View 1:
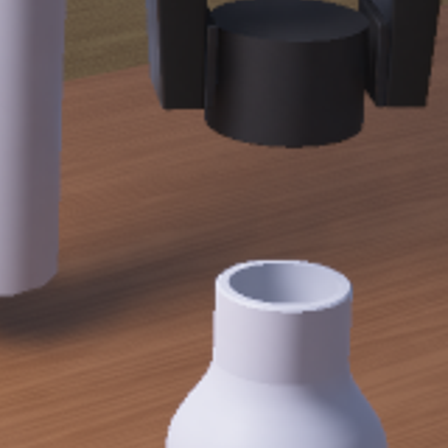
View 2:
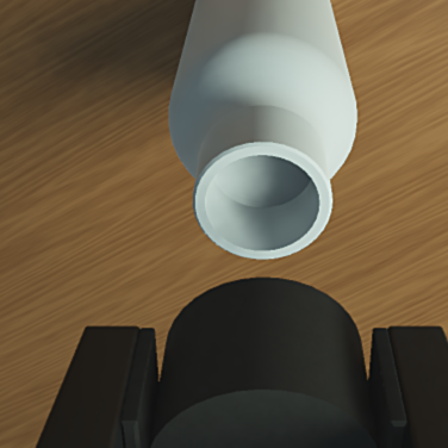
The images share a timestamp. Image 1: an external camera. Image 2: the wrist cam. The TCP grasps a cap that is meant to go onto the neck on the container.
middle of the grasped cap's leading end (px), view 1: (283, 122)
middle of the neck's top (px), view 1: (284, 283)
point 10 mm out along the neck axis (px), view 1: (286, 240)
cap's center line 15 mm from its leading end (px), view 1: (286, 56)
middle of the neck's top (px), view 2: (262, 204)
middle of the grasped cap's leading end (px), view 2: (263, 353)
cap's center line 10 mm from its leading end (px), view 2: (263, 400)
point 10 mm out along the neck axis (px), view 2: (262, 233)
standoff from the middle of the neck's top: 34.1 mm
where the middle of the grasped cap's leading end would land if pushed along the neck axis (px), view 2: (263, 235)
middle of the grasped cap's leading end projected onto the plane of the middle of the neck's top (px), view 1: (277, 270)

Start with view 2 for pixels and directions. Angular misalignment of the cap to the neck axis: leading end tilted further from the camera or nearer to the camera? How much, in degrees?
0 deg

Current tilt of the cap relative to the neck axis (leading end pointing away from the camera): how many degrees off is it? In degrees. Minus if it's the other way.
0

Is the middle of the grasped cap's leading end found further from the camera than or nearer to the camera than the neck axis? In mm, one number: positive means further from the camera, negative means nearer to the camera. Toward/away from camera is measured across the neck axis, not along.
7.9

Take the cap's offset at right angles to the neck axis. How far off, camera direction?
7.9 mm too far from the camera.
